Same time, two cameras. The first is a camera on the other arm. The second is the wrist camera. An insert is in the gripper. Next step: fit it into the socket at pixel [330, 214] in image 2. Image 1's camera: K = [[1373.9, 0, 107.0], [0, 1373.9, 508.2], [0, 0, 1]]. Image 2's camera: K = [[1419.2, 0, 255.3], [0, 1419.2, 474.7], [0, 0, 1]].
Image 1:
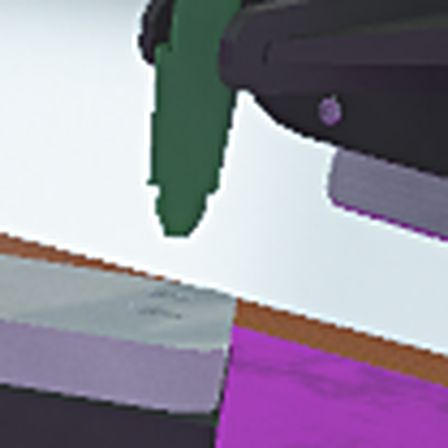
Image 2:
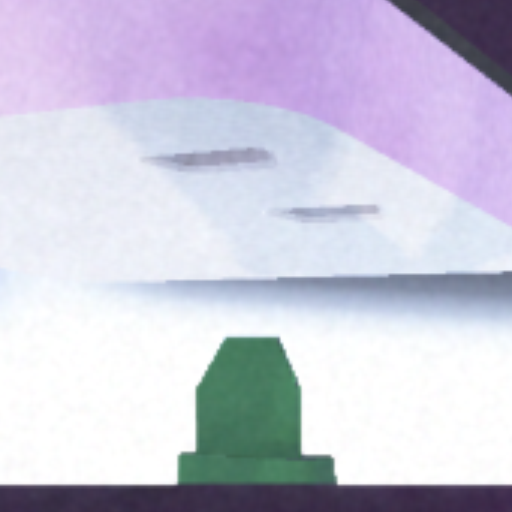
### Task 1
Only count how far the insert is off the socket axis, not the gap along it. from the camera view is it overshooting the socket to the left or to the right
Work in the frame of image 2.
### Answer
to the left
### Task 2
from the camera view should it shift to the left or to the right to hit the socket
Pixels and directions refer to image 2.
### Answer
to the right
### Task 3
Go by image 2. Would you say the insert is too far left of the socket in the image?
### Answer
Yes
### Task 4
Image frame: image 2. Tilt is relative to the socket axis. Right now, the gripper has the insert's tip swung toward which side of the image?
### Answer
Left
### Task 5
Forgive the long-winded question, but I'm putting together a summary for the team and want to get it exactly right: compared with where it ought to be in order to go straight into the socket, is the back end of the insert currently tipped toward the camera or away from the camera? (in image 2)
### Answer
Away
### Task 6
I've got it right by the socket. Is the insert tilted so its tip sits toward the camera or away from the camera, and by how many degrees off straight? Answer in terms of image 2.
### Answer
Tip toward the camera, 7°
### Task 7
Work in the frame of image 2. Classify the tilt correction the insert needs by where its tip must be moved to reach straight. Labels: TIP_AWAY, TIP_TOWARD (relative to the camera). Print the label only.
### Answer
TIP_AWAY
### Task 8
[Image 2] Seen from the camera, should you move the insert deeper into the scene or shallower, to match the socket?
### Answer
Deeper
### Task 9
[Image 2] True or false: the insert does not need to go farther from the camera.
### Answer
False
